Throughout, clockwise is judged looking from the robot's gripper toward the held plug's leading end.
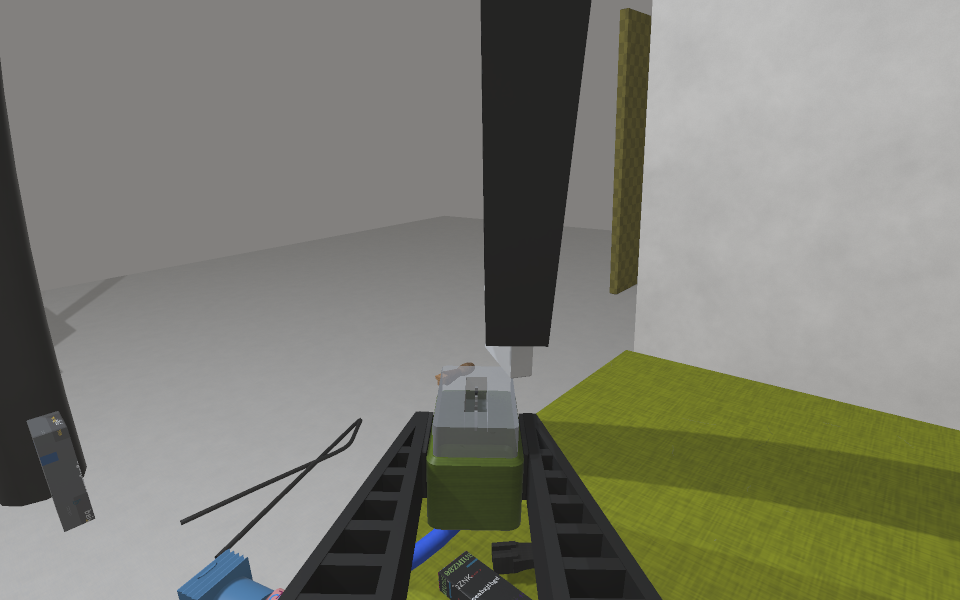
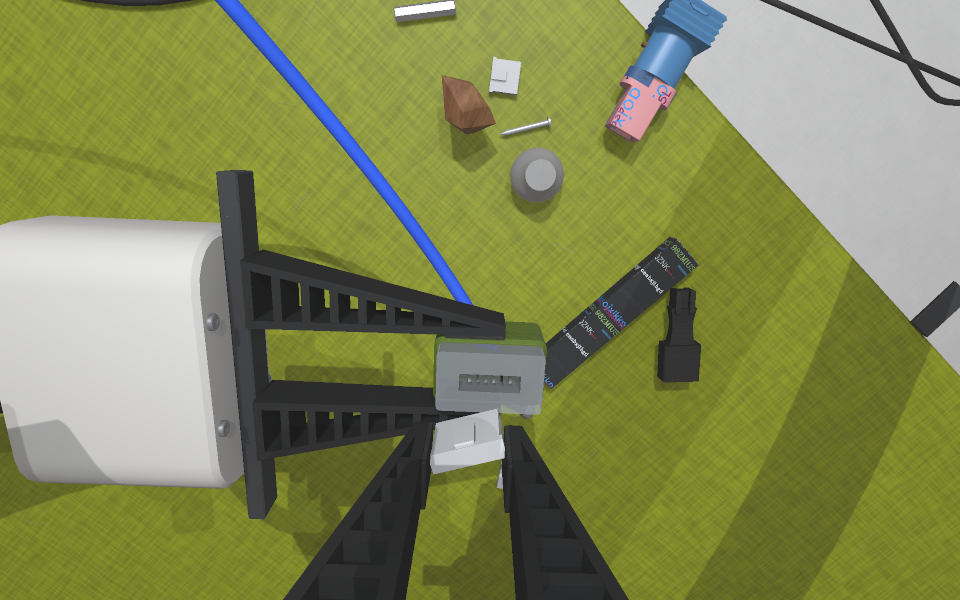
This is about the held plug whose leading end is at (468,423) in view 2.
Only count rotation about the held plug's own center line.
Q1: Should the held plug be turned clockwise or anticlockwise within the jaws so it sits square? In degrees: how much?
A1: Clockwise, 17.4 degrees
